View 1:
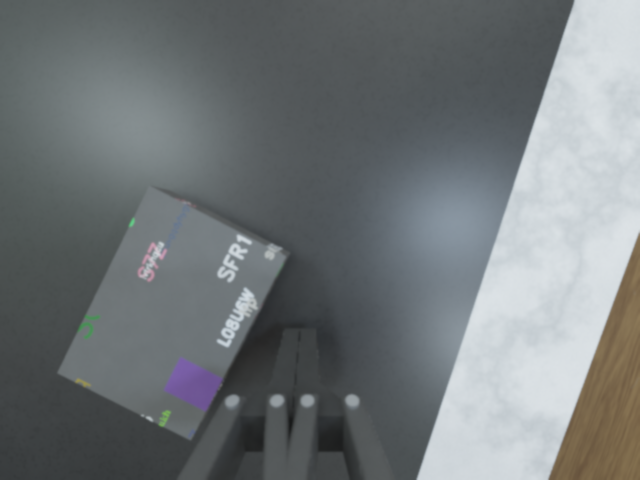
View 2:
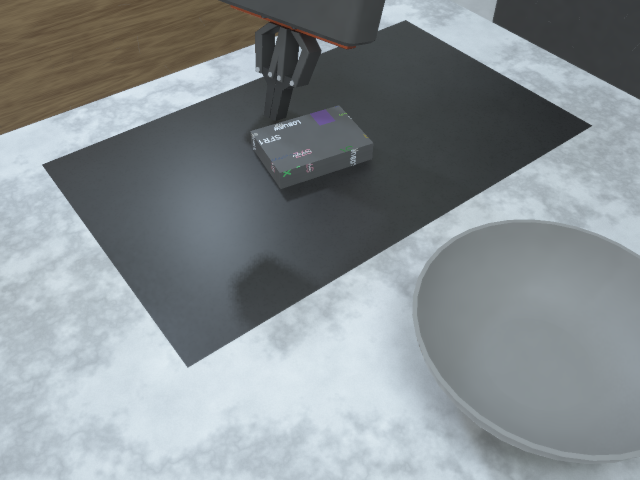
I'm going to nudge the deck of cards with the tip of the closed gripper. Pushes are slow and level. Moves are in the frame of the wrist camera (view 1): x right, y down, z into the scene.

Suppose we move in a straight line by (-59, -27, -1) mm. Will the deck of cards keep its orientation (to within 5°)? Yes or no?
No

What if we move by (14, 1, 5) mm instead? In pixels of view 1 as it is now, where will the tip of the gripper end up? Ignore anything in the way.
(330, 342)

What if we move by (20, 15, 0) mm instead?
(343, 374)

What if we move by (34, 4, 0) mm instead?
(371, 353)
